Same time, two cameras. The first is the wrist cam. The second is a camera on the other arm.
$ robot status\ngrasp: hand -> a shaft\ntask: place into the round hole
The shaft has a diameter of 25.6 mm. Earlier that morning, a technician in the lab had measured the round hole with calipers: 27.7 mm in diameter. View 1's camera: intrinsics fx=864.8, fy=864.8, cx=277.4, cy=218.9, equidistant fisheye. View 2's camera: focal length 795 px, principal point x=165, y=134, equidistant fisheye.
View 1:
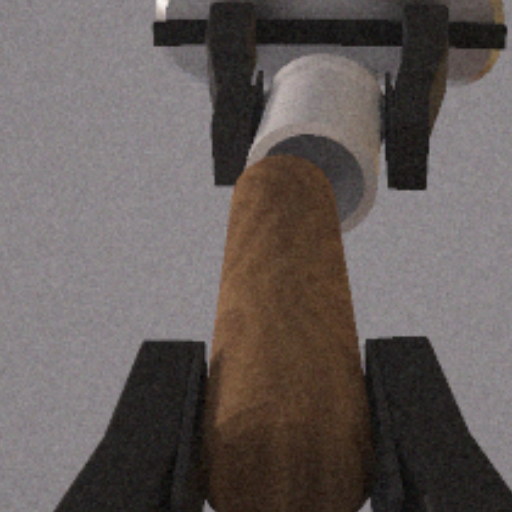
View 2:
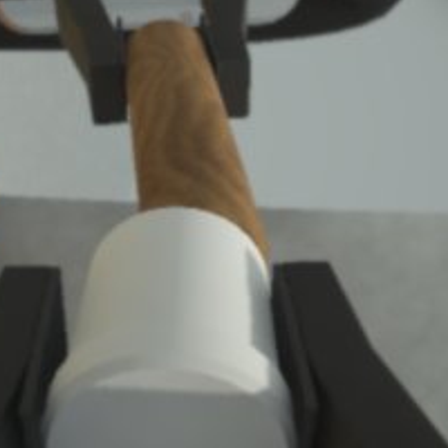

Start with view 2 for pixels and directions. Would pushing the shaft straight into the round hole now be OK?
Not yet. Swing the shaft's tail end 8 degrees to the right and 8 degrees away from the viewer, pivoting on its tip. Move the shaft 5.8 mm to the left. Then push it straight in.
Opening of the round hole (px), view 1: x=310, y=183
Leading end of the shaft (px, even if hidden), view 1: x=283, y=201
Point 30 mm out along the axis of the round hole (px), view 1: x=297, y=246
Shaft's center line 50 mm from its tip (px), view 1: x=284, y=296
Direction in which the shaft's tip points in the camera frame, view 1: [0.00, -0.39, 0.92]
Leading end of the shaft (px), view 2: x=208, y=263
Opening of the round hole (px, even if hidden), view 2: x=177, y=286
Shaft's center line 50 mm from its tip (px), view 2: x=182, y=141
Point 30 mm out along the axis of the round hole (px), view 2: x=182, y=215
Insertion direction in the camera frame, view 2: [-0.05, 0.37, -0.93]
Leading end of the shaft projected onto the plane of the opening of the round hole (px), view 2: x=208, y=288
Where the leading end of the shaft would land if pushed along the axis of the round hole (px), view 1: x=287, y=183
